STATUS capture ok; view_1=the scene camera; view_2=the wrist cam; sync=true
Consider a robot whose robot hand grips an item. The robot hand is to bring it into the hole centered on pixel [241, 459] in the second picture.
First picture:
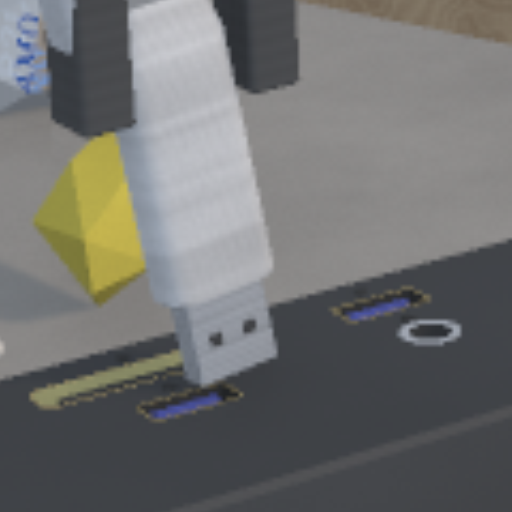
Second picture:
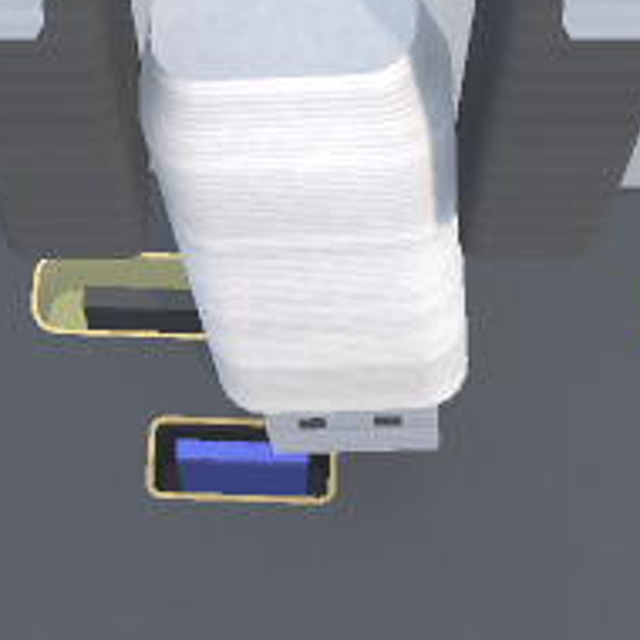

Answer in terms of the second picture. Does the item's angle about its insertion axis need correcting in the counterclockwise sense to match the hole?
No.
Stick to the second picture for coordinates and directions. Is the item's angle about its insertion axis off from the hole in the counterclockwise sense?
Yes.
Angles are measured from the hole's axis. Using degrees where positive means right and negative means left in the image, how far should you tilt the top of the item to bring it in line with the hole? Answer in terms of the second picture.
6°
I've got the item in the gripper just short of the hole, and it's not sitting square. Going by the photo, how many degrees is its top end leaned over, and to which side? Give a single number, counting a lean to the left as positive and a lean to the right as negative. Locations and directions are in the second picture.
6°
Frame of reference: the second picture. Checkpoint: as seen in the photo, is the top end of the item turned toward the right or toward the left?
left
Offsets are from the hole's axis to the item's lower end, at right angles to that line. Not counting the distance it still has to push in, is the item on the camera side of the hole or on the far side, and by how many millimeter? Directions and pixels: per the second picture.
On the far side, 2.6 mm.
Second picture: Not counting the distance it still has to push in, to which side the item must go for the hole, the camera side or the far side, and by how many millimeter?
To the camera side, 2.6 mm.
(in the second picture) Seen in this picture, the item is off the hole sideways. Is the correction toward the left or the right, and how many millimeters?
Toward the left, 8.1 mm
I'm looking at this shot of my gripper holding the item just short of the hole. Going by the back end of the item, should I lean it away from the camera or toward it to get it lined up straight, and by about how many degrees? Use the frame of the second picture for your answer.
Toward the camera, 6°
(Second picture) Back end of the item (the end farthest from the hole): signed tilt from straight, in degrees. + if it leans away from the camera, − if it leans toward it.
6°
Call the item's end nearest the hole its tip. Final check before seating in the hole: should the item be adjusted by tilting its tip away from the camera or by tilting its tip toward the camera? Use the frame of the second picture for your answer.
It should be adjusted by tilting its tip 6° away from the camera.
